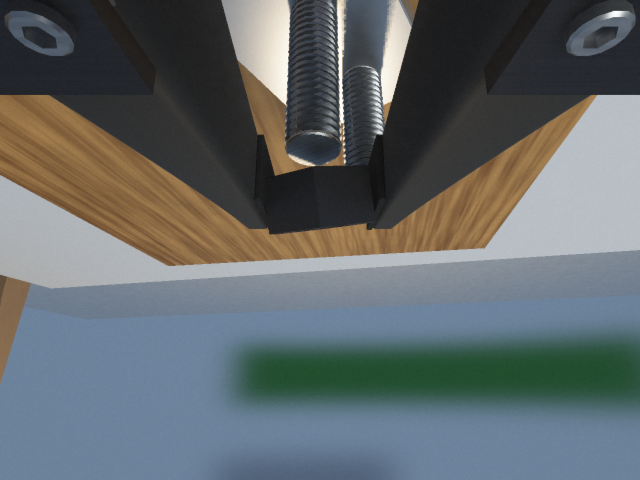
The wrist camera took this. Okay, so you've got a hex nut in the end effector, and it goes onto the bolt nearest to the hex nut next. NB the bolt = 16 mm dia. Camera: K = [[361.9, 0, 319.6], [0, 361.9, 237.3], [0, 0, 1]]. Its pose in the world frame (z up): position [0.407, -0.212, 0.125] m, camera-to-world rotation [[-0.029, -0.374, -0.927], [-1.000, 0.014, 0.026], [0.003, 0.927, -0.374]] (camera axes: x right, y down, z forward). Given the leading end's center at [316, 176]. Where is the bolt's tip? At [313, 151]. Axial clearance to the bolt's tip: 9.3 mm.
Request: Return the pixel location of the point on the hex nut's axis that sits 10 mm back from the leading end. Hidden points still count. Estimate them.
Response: [321, 214]

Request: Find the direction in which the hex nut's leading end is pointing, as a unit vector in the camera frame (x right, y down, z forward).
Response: [-0.12, -0.99, -0.01]

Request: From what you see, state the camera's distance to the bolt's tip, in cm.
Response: 10.2 cm

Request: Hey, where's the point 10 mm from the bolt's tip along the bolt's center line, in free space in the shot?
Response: [312, 182]

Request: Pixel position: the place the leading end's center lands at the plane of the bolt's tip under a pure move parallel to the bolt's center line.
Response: [316, 146]

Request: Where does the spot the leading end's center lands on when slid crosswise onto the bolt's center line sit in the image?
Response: [312, 180]

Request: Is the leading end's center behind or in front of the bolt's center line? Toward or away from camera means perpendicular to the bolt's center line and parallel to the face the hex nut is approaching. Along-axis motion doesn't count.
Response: In front

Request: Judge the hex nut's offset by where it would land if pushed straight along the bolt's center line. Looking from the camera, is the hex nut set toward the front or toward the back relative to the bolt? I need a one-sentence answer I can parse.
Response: It is set toward the front.

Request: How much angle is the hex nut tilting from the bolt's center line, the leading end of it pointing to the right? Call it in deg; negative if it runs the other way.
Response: -7

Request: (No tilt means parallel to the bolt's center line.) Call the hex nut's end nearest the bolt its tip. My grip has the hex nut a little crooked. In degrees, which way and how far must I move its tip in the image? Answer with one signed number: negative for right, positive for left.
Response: -7°

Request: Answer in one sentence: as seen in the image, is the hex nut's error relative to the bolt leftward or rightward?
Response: Its error is rightward.

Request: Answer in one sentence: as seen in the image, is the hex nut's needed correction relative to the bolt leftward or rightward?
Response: Its needed correction is leftward.

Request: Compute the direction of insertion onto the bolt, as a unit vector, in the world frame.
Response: [0.00, 0.00, -1.00]

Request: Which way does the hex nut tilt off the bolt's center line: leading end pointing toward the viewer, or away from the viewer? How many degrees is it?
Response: Toward, 22 deg

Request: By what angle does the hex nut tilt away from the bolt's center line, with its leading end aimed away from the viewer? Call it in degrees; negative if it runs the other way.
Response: -22

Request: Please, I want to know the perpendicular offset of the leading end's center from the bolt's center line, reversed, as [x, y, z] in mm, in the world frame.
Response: [-2.0, 1.1, 0.0]

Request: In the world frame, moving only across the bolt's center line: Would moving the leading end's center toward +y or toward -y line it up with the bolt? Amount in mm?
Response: +y, 1 mm

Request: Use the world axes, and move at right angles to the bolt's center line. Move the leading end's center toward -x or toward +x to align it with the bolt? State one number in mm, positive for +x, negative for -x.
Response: -2
